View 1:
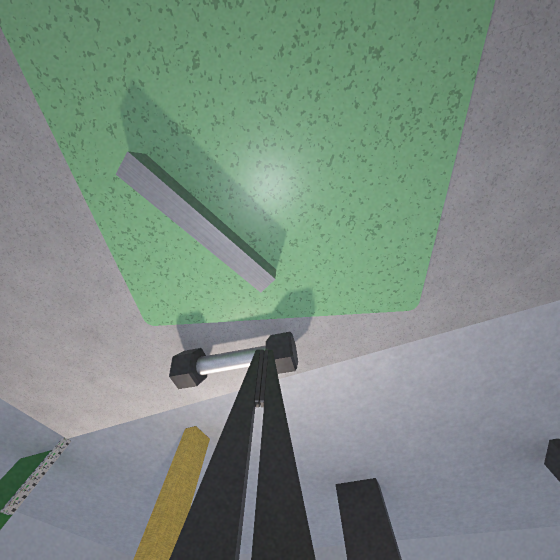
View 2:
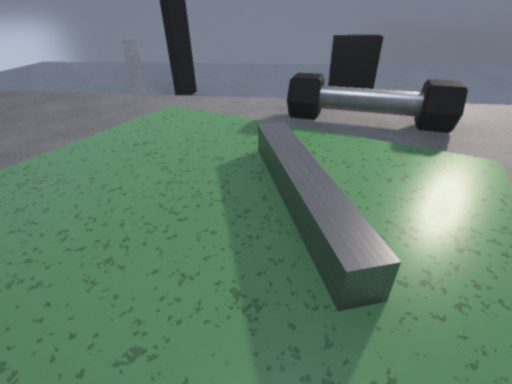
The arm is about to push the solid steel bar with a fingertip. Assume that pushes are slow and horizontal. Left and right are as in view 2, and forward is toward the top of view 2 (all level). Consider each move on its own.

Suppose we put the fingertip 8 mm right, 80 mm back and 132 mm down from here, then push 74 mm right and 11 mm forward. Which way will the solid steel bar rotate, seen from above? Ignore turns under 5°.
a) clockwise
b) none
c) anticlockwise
c

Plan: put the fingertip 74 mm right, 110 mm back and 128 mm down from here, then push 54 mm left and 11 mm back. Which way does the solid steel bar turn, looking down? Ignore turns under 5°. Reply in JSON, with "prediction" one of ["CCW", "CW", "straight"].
{"prediction": "CW"}

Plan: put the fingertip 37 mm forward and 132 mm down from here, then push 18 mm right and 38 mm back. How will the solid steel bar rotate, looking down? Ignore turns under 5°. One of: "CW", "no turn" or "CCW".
no turn

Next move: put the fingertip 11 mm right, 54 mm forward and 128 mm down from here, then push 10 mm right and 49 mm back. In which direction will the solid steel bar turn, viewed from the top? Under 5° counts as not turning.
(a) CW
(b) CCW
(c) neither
c

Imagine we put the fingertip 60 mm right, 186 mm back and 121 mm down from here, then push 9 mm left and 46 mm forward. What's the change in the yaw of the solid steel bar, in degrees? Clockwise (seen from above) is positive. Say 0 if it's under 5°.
0

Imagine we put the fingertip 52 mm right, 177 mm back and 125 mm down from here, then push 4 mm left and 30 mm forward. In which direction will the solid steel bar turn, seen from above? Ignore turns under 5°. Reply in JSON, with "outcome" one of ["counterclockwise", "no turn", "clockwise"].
{"outcome": "no turn"}
